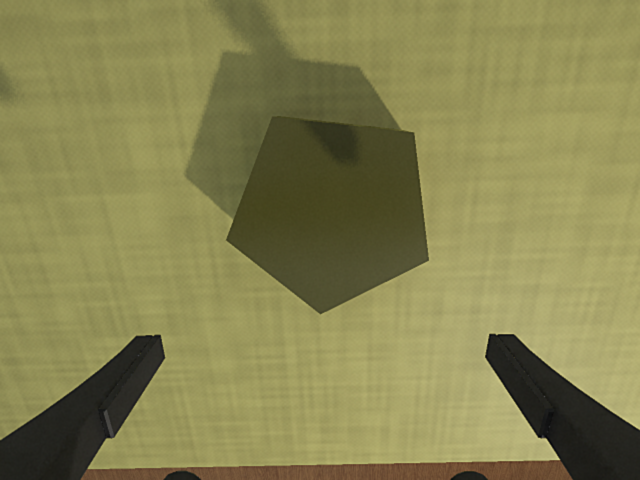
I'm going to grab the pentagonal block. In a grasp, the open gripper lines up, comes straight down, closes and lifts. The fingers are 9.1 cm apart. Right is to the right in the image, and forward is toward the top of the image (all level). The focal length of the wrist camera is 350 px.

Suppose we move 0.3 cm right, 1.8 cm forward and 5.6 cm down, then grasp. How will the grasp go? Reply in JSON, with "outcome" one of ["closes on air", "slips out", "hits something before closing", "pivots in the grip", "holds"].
{"outcome": "holds"}

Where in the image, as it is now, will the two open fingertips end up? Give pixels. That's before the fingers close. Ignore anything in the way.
(222, 224) and (441, 223)

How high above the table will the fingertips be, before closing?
0.9 cm

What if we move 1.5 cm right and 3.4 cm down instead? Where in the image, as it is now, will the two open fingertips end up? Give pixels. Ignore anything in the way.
(242, 288) and (485, 287)

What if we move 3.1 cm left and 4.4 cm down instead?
(133, 277) and (360, 276)

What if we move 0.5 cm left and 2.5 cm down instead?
(178, 301) and (439, 300)

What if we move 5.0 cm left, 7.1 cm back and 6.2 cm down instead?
(139, 384) and (313, 384)
